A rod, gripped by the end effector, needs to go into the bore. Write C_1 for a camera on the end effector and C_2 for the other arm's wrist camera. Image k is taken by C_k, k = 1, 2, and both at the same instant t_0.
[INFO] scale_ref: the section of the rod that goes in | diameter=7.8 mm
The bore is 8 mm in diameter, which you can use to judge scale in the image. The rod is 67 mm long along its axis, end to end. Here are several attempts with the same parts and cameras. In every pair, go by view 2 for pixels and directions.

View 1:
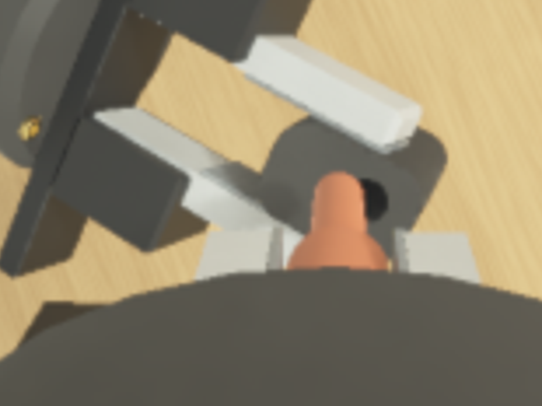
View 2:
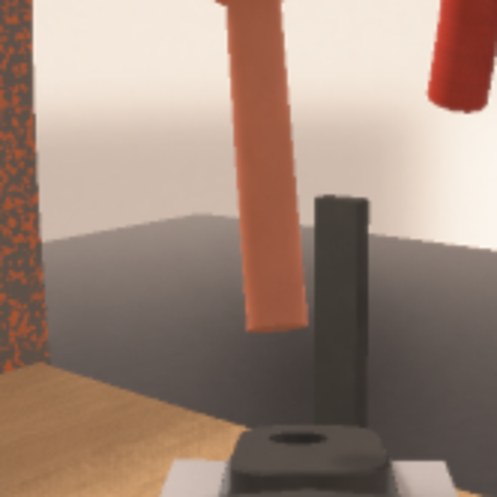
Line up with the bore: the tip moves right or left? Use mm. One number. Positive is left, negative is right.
-2.7

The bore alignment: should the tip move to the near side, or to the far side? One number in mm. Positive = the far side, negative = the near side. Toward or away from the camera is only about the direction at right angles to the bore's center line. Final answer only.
+3.4

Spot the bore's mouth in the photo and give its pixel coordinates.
[298, 438]

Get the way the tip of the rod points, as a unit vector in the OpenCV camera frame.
[0.08, 0.99, -0.10]

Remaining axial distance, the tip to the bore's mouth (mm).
15.0 mm

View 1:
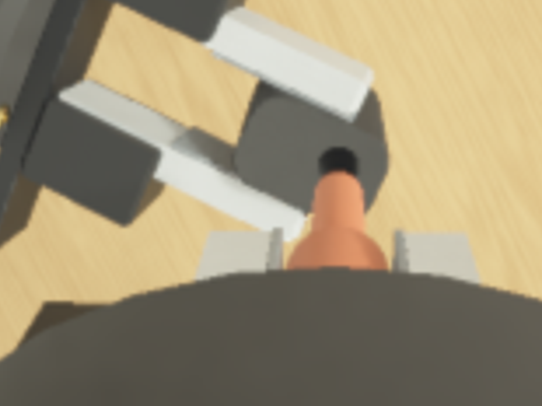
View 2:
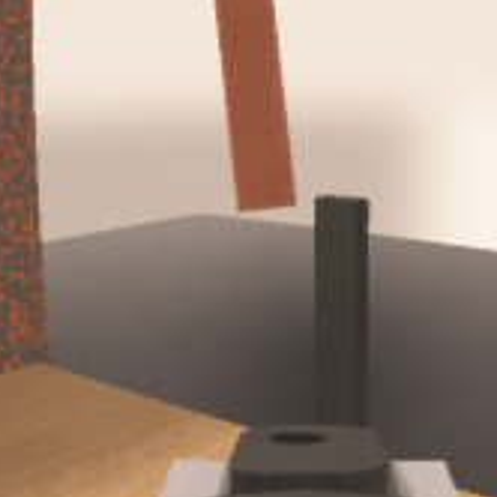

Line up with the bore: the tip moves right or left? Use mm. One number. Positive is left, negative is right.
-4.1

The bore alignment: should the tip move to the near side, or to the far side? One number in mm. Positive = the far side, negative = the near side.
+1.8

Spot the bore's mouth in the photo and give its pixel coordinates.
[298, 438]

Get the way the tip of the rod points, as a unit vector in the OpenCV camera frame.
[0.11, 0.98, 0.13]

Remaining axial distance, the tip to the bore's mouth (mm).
30.3 mm

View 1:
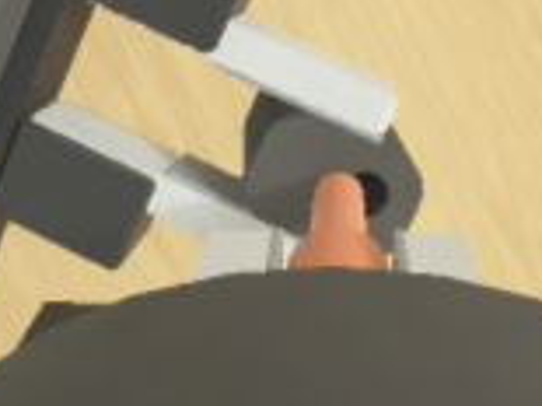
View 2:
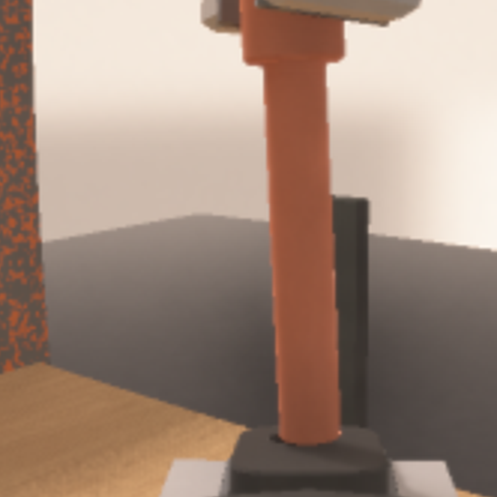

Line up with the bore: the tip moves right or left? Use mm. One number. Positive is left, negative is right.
+1.6

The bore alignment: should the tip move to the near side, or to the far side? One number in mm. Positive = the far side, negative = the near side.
+4.2

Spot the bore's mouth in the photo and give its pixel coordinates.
[298, 438]

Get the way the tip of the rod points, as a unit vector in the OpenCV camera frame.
[0.04, 0.98, 0.19]

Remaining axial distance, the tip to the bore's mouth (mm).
1.3 mm

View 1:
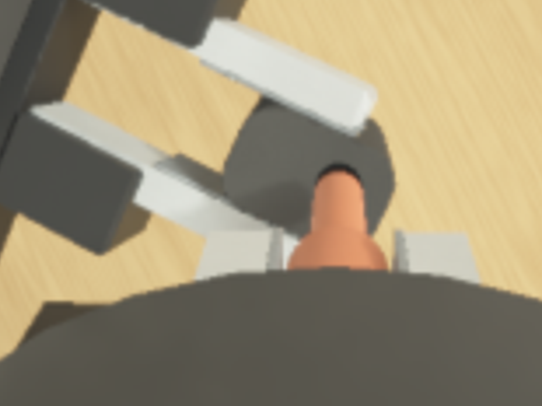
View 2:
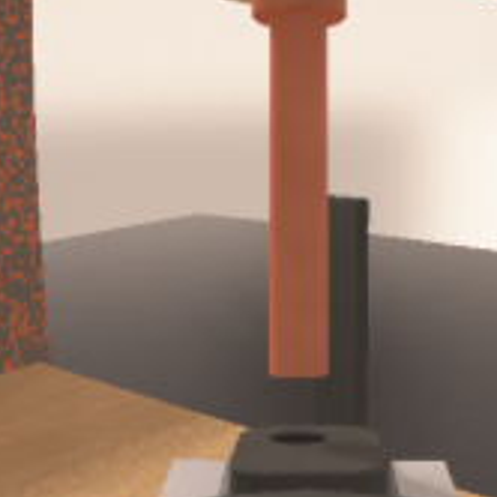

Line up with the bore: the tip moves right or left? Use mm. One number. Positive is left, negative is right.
0.0

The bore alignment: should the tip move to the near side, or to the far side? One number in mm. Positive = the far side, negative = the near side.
0.0

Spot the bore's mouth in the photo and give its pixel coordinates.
[298, 438]

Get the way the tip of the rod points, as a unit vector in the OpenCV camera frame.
[0.00, 1.00, 0.08]

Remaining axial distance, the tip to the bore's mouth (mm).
8.7 mm

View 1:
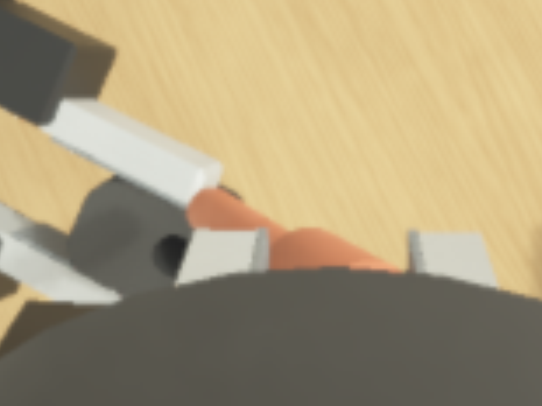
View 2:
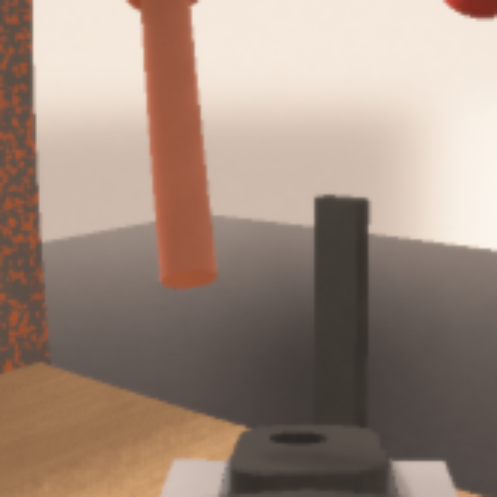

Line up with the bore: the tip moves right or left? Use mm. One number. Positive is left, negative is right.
-14.6

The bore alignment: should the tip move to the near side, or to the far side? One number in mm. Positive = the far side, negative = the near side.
-4.6

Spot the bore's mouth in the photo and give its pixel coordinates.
[298, 438]

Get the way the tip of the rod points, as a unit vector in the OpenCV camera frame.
[0.13, 0.96, -0.25]

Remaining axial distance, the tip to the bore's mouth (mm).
21.0 mm
